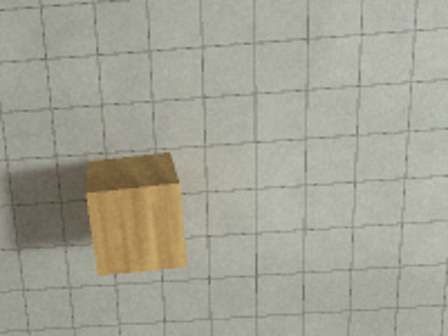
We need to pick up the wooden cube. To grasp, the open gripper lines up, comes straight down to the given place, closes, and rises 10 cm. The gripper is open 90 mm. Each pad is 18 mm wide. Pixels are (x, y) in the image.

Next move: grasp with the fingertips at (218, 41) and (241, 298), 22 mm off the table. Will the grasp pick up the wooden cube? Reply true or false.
false
